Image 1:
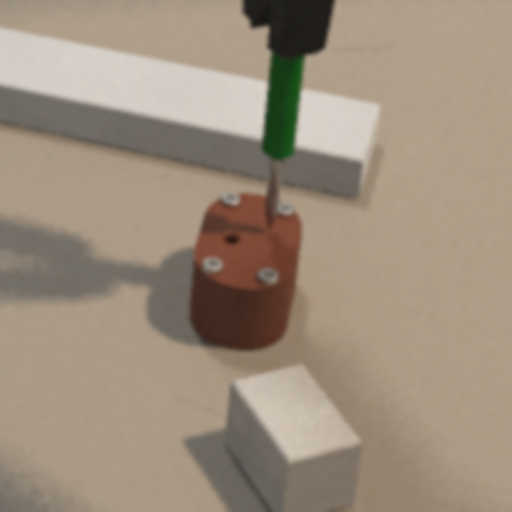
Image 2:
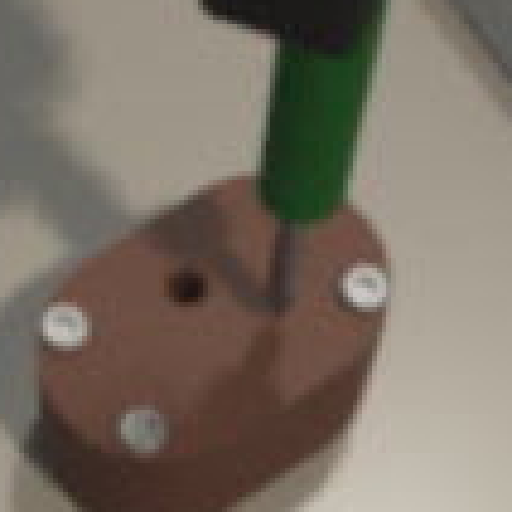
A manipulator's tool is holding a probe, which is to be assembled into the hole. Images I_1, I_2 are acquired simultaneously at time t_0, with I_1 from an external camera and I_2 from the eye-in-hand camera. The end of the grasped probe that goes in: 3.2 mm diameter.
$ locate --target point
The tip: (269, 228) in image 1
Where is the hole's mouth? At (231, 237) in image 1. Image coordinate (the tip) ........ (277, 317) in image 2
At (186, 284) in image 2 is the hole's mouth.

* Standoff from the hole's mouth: 1.0 mm
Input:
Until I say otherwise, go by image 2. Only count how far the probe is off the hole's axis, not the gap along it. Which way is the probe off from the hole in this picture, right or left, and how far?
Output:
Right, 9.6 mm
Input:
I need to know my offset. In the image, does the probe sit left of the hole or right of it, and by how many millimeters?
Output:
Right of it, 9.6 mm
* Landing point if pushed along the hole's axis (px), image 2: (277, 321)
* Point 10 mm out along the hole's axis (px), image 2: (190, 233)
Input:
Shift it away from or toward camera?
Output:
Away
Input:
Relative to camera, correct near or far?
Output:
Far
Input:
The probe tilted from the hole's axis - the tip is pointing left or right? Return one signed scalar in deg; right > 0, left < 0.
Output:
0
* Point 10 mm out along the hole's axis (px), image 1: (234, 205)
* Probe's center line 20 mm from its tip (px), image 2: (297, 210)
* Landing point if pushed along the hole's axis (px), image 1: (269, 231)
